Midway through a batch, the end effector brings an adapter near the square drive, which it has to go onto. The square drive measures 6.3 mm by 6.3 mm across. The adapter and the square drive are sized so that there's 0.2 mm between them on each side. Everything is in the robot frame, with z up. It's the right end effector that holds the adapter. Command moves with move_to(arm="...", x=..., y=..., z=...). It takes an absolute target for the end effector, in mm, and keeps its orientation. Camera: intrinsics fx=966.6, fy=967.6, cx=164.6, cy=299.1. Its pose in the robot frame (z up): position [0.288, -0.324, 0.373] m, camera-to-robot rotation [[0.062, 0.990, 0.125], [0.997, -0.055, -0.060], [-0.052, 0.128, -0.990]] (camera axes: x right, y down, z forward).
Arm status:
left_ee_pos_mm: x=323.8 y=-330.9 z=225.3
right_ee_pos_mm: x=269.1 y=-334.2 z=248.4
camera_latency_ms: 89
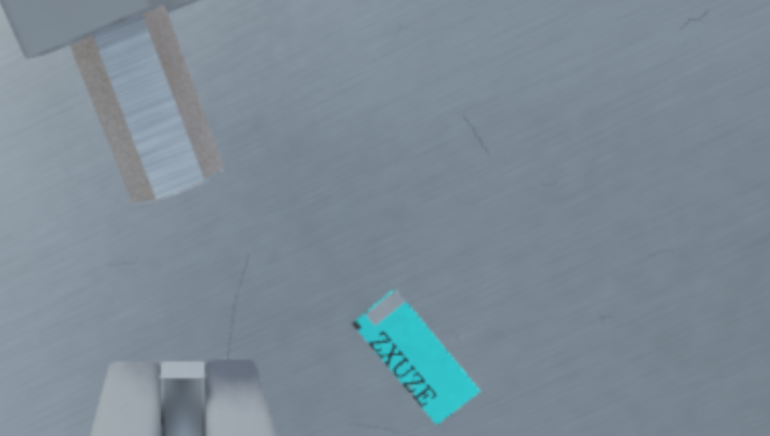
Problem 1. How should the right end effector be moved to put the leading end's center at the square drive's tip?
move_to(arm="right", x=295.4, y=-335.7, z=238.2)

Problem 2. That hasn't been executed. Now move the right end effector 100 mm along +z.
move_to(arm="right", x=269.1, y=-334.2, z=348.4)
